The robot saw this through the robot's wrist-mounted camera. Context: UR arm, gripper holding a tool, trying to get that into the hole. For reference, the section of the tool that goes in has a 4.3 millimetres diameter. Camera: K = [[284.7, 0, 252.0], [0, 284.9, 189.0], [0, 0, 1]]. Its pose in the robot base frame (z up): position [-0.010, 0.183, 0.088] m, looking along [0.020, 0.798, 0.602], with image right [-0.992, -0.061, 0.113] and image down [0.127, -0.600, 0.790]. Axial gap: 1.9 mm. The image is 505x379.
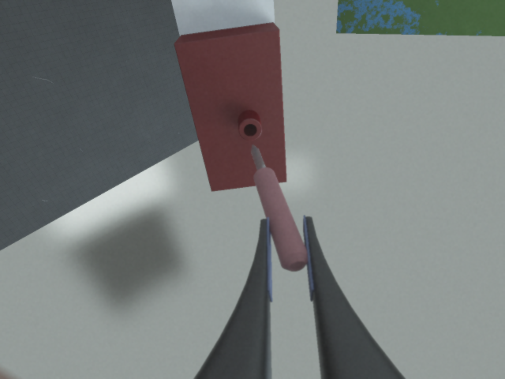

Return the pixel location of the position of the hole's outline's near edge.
(249,123)

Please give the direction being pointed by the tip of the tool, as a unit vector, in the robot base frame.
[0.12, 0.99, -0.09]

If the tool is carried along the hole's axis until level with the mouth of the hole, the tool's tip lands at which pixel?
(252,142)

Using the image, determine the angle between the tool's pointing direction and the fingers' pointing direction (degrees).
15.5 degrees

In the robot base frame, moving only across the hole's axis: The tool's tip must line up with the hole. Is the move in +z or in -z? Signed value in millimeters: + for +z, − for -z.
-7.3

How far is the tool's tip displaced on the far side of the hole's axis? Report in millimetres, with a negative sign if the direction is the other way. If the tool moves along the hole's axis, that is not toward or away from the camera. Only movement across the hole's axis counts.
7.3

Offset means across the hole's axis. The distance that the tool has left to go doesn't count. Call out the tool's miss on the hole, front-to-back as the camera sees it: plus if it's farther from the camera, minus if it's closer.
+7.3 mm

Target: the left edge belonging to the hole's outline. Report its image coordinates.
(243,131)

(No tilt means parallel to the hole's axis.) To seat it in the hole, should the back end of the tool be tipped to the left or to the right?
left

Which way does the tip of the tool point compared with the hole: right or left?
Left

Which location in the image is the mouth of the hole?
(250,130)

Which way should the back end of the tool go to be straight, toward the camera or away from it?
Toward the camera, by 5.0°.

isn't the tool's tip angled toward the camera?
yes

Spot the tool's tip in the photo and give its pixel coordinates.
(252,144)

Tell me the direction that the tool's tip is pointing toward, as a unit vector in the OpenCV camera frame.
[-0.19, -0.65, 0.74]

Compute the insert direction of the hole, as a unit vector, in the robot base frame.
[0.00, 1.00, 0.00]
